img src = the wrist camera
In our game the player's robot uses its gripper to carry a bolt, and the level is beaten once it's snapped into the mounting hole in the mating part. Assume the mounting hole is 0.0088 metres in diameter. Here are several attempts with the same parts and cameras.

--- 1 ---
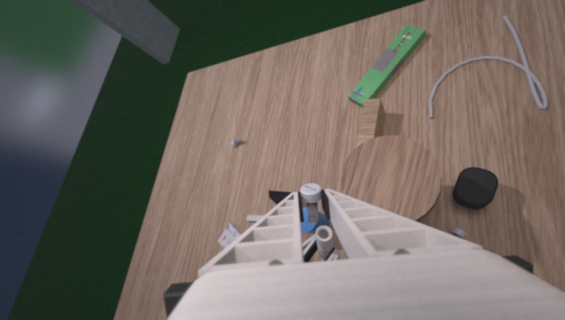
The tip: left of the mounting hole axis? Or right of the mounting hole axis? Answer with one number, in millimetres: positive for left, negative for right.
7.0
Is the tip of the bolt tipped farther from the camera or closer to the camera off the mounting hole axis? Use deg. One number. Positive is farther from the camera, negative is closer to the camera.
-21
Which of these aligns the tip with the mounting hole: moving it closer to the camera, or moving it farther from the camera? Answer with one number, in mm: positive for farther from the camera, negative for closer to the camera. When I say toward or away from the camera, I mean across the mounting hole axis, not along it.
2.1
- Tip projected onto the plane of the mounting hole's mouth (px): [315, 236]

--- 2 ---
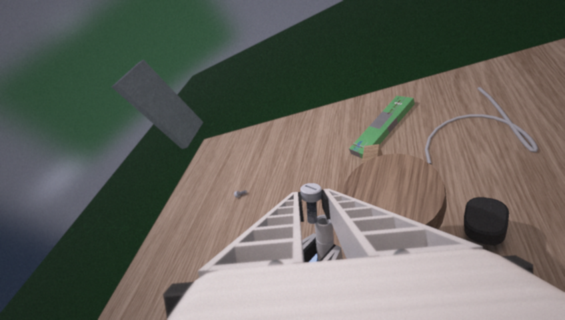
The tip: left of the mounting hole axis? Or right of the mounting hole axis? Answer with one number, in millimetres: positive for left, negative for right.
8.7
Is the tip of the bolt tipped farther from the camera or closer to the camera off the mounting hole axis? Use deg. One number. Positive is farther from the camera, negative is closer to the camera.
0
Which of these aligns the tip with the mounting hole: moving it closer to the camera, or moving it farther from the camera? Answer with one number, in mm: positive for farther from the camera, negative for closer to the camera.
4.4
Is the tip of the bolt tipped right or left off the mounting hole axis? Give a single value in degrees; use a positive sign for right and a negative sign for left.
-2
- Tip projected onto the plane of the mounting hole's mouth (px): [312, 224]
